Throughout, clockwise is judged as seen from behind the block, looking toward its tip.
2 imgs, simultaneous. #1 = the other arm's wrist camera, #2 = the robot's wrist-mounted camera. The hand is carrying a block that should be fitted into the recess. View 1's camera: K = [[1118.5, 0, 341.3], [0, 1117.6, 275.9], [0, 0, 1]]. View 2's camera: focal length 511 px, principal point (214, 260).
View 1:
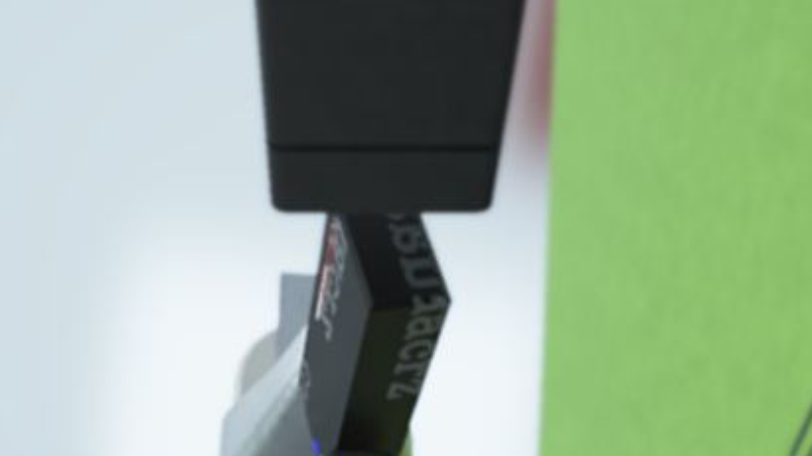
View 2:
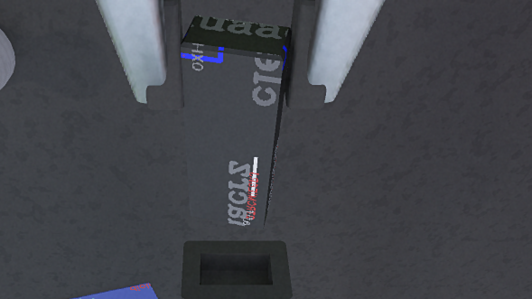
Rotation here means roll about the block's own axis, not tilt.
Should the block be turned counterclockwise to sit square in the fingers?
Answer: yes
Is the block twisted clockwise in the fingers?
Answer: yes
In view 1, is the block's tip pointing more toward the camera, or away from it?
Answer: toward
